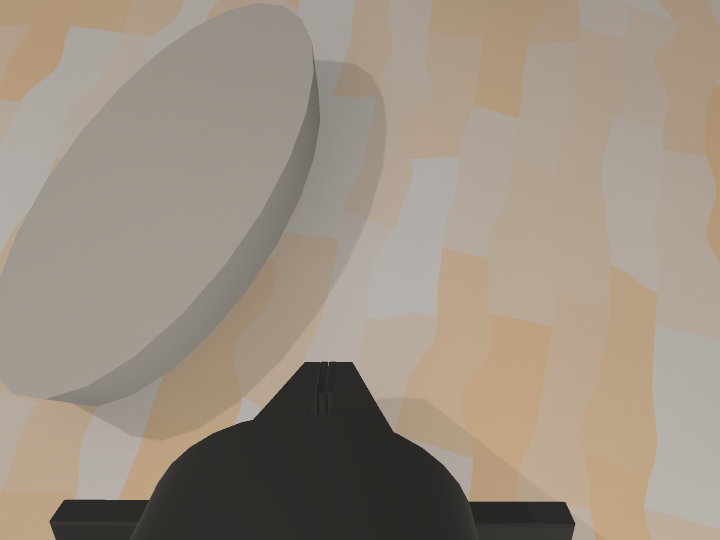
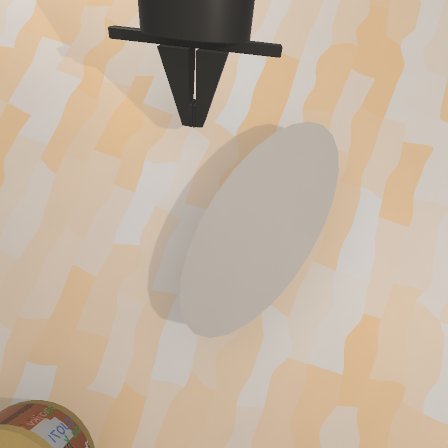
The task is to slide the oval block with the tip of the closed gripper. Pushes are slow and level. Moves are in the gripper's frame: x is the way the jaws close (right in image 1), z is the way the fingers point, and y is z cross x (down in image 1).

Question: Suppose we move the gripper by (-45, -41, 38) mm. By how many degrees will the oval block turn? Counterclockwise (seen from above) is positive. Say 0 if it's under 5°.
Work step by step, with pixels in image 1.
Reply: The push goes from (329, 381) to (199, 209).
In image 1, it goes mostly up.
The center of mass is at (183, 190). Projected to the push's height, it's at (179, 185).
The push's line passes through the center of mass.
Pushing up, through the center of mass, slides it with almost no turn.
Answer: 0
